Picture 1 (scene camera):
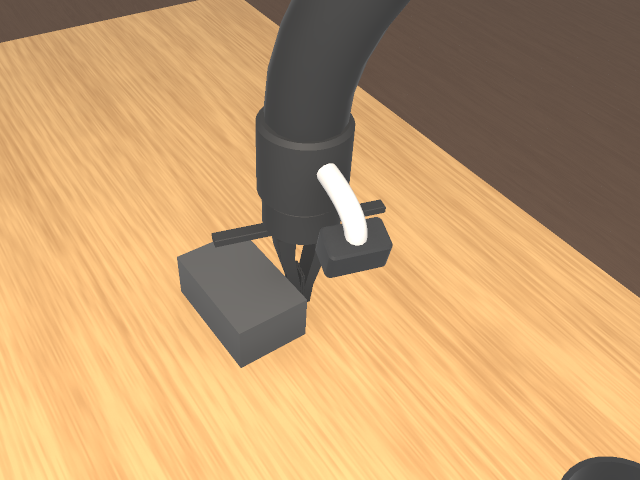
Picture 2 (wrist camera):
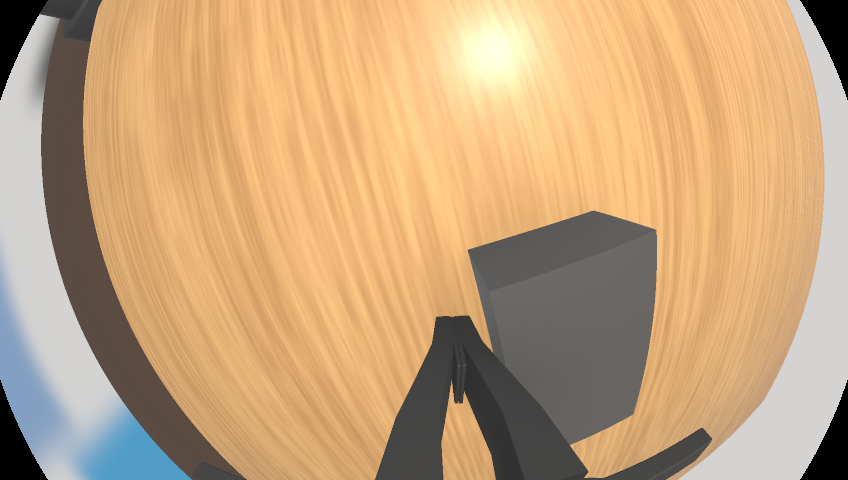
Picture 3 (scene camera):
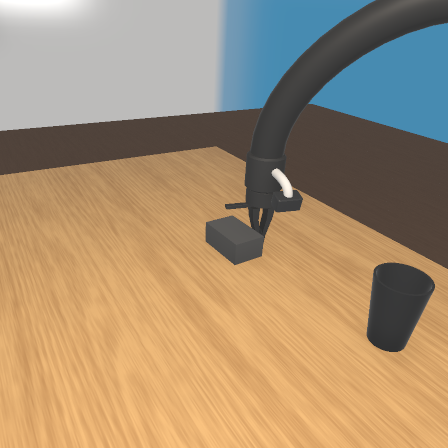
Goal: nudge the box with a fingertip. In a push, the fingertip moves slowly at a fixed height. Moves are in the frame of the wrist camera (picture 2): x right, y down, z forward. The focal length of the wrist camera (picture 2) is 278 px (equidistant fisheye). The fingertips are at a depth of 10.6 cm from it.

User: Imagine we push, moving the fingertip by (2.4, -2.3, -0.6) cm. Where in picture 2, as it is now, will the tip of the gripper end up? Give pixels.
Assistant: (518, 279)

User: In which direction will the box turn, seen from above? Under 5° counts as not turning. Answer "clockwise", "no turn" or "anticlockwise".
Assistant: clockwise

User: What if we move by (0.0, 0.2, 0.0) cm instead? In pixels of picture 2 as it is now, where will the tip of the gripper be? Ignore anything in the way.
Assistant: (452, 338)
